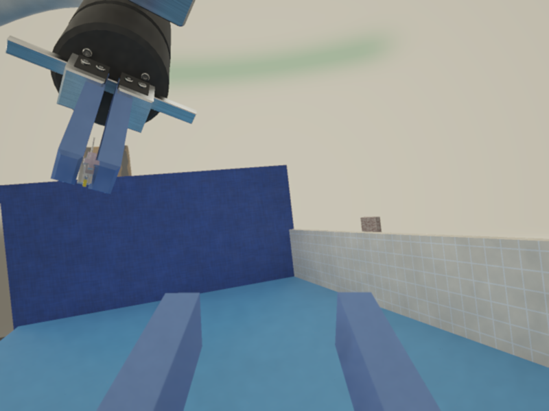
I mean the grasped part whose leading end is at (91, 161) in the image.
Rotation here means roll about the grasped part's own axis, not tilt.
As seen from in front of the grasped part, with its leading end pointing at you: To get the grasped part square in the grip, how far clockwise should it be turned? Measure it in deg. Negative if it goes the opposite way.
7
